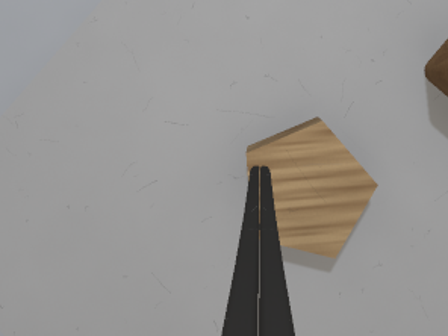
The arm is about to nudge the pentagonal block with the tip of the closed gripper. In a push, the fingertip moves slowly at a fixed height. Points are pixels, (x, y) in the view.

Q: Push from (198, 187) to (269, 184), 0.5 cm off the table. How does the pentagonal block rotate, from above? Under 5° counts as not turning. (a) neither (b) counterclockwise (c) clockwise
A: a
